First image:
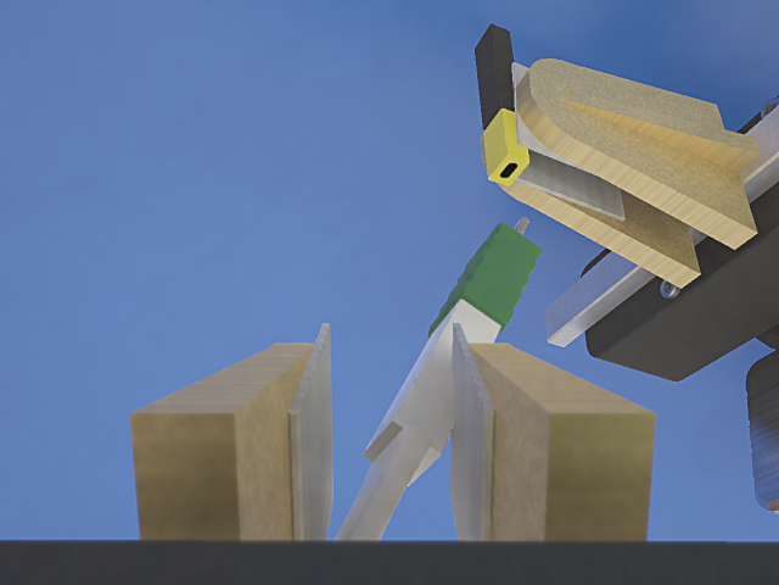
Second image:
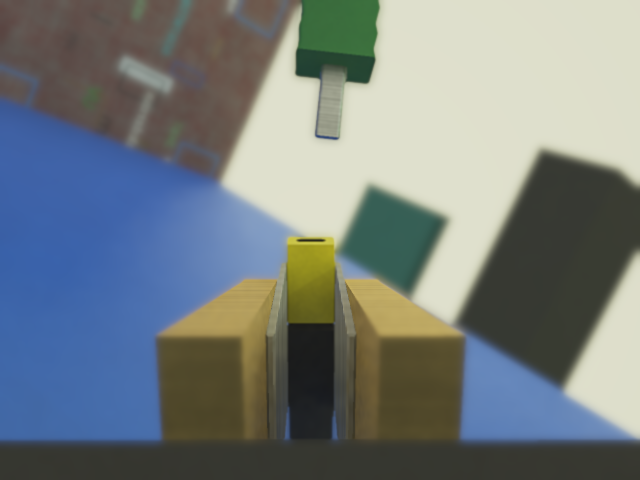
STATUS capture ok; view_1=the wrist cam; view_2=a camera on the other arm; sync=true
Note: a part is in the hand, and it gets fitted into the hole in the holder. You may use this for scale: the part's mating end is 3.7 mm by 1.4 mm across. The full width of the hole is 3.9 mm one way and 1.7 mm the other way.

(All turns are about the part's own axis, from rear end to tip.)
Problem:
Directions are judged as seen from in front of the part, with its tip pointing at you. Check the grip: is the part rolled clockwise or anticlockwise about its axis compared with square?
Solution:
Anticlockwise
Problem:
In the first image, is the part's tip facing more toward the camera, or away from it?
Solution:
Away
